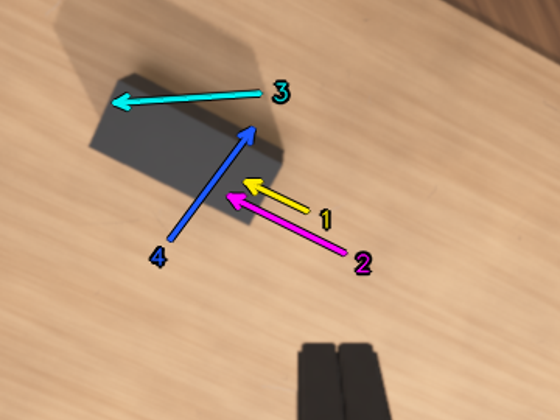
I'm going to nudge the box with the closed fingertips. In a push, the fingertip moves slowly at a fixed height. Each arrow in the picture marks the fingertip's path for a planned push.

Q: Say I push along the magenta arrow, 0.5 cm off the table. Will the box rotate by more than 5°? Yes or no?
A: Yes
